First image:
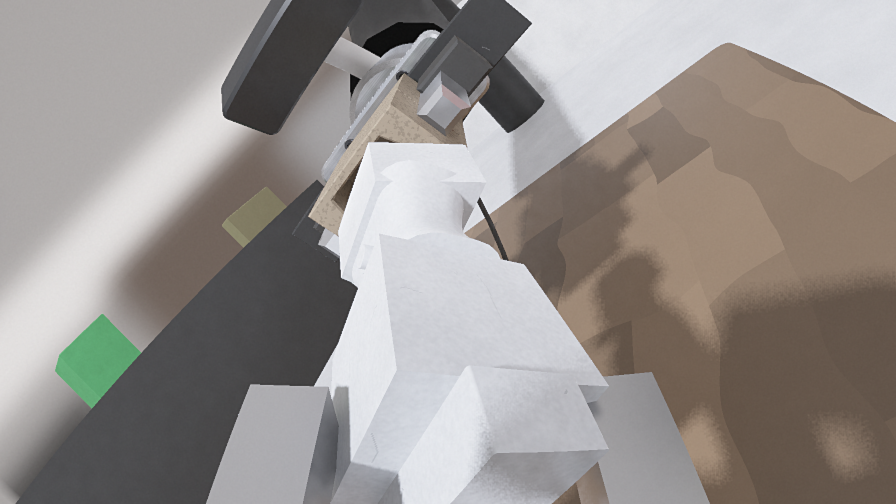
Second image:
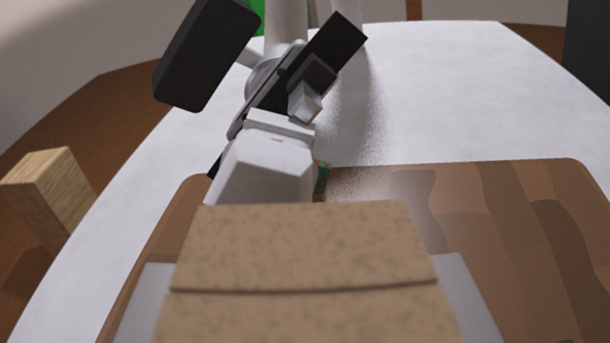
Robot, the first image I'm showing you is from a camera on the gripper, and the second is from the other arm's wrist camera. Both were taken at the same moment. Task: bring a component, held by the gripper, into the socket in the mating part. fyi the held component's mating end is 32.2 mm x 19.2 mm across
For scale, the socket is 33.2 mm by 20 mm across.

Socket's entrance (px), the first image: (385, 191)
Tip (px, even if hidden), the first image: (391, 182)
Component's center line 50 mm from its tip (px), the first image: (432, 347)
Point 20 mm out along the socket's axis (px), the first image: (377, 223)
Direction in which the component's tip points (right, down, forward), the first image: [-0.21, -0.59, 0.78]
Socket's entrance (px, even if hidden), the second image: (302, 252)
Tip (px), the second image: (262, 194)
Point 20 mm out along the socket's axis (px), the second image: (300, 200)
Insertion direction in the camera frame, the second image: [0.03, 0.49, -0.87]
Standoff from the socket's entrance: 18 mm
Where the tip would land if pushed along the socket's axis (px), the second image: (255, 242)
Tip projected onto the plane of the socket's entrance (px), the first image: (397, 157)
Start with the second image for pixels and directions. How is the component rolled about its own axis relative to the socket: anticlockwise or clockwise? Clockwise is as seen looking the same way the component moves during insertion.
Anticlockwise
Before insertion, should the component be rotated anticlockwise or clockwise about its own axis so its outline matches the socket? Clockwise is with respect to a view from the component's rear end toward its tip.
Clockwise
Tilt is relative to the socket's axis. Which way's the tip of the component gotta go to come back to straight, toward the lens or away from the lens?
Away
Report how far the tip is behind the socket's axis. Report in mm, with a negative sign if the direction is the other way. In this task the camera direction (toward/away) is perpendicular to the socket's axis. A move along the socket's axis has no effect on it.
-2
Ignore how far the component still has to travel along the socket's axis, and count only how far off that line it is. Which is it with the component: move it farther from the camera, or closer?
Move it farther from the camera, 2 mm.
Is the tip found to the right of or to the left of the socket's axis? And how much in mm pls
Left, 10 mm
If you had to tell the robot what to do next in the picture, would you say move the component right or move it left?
I'd say move it right.
